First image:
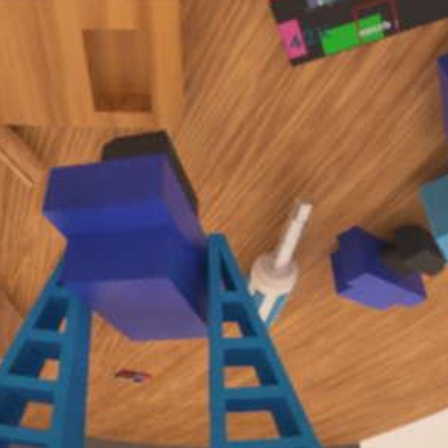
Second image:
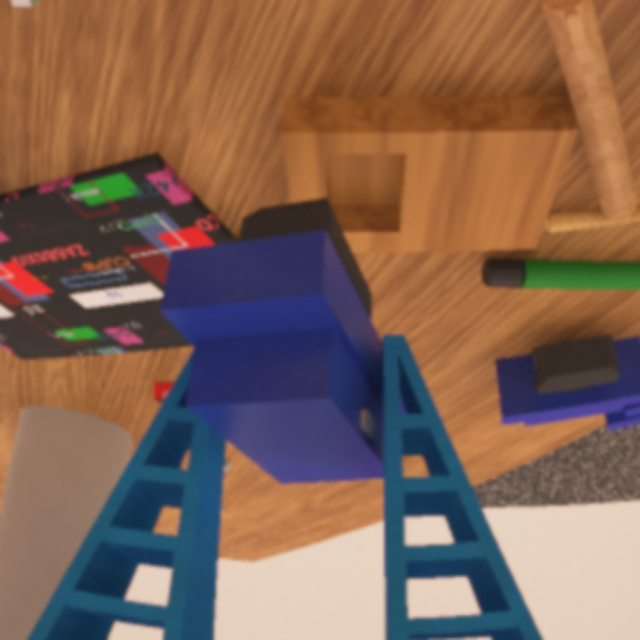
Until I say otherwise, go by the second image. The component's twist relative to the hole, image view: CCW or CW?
CCW

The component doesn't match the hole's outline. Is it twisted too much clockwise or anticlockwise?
anticlockwise

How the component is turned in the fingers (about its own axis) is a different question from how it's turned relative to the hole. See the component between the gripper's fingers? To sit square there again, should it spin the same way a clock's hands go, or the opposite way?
It should spin the same way as a clock's hands, by 15°.

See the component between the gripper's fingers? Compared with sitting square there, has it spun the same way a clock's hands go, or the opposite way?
It has spun the opposite way to a clock's hands, by 15°.

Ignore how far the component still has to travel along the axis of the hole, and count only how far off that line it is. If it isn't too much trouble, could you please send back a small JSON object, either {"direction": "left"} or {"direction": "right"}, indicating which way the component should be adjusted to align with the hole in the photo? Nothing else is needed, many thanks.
{"direction": "right"}

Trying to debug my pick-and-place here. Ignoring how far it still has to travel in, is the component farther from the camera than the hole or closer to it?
Closer

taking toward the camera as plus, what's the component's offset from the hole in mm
+12.8 mm

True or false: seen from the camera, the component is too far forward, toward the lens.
True

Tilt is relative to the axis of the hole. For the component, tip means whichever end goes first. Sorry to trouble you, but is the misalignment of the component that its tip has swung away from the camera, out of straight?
Yes
